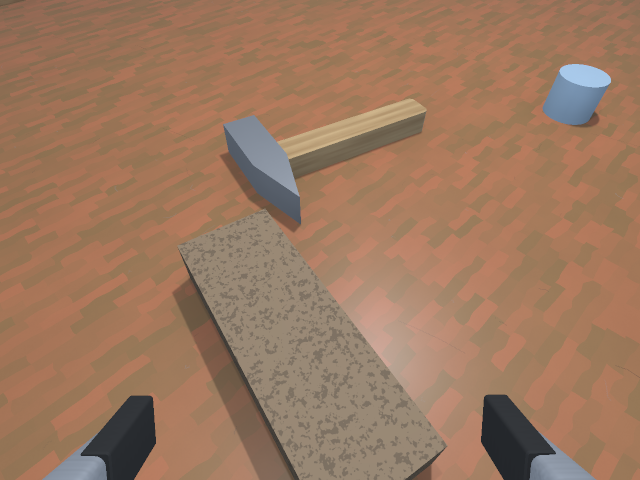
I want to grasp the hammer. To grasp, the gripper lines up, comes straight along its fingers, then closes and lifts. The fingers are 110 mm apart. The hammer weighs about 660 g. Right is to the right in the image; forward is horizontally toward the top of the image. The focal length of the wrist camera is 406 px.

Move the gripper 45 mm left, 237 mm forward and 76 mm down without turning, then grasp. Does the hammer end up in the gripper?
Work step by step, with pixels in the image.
Open fingertips: [202, 159] and [330, 159]
Their height above the table: 12 mm
Way in: clear.
The fingers overlap it by 36 mm from their tips.
Width at the pads: 61 mm
Once gripped, the pads press on it about 10° from head-on.
Weight: about 660 g
Center of mass: [270, 159]
The pads can hold that.
Answer: Yes

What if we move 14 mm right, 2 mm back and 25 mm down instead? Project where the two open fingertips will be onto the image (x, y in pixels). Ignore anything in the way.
[210, 447] and [500, 446]

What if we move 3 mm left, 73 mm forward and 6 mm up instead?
[187, 242] and [435, 242]

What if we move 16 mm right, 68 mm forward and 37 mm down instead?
[242, 304] and [455, 304]

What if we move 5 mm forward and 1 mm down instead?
[160, 404] and [476, 403]

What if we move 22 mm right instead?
[220, 419] and [547, 419]

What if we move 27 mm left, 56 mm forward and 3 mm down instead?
[129, 287] and [384, 286]

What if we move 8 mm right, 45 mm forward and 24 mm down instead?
[215, 332] and [457, 332]

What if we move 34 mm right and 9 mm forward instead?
[259, 393] and [572, 393]
